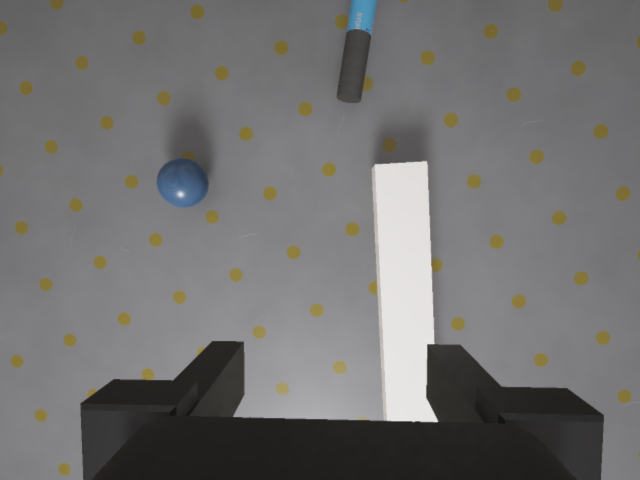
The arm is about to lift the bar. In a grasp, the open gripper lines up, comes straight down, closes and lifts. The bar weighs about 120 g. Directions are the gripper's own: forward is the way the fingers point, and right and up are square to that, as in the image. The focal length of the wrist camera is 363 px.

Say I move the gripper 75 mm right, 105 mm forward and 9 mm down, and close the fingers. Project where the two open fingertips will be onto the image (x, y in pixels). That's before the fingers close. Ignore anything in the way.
[395, 317] and [500, 318]

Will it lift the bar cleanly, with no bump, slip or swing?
No.
